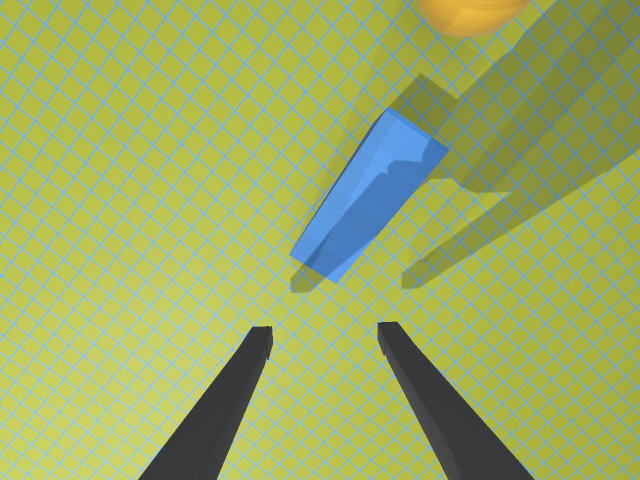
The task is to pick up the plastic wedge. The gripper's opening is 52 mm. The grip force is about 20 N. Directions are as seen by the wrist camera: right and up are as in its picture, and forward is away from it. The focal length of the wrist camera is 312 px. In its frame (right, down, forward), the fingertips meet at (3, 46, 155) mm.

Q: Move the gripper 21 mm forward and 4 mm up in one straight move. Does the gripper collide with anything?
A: No
